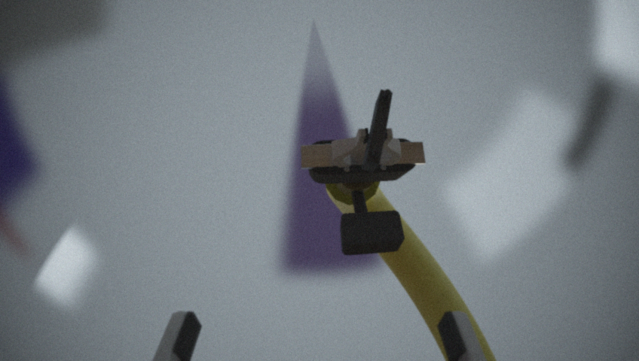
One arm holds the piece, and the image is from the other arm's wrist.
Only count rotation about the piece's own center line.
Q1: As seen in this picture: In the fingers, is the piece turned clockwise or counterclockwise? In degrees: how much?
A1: 17° clockwise
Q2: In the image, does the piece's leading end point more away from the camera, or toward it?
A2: toward
